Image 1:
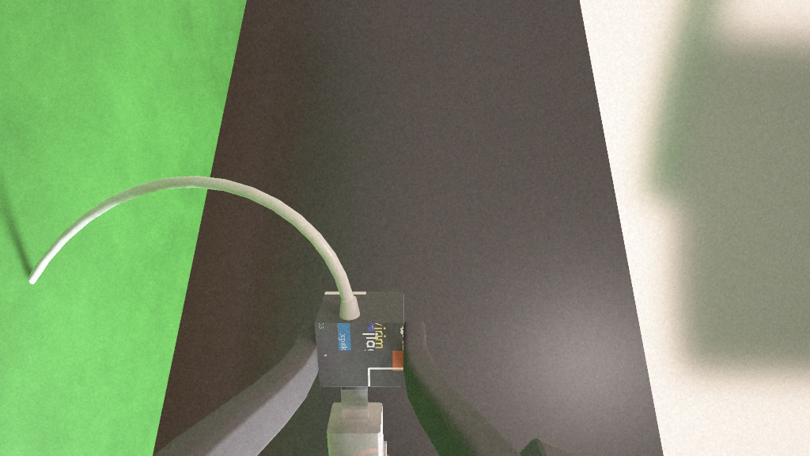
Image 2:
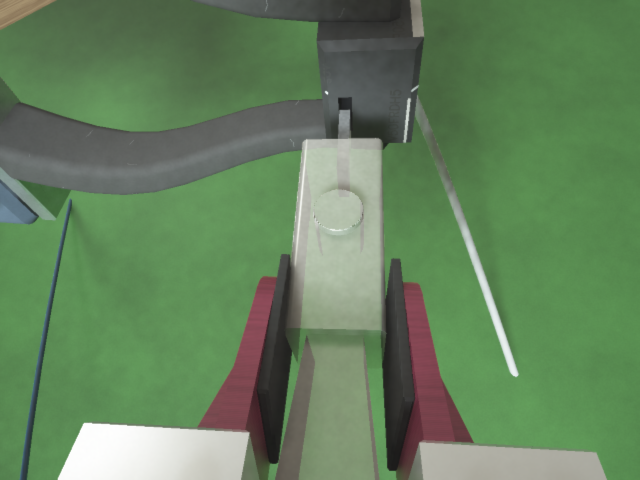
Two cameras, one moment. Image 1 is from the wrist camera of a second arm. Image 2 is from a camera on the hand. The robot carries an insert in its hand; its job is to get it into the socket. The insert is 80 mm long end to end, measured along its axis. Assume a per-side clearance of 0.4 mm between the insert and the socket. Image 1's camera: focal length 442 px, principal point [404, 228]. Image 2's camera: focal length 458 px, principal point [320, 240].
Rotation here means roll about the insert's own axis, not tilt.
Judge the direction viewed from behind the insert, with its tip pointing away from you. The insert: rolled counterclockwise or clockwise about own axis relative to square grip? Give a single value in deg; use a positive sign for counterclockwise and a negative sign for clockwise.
4
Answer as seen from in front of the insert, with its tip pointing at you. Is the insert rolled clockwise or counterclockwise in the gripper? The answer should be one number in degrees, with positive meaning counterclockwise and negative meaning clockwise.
-4
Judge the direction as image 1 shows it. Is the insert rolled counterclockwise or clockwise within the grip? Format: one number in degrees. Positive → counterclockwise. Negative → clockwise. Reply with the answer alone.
-4
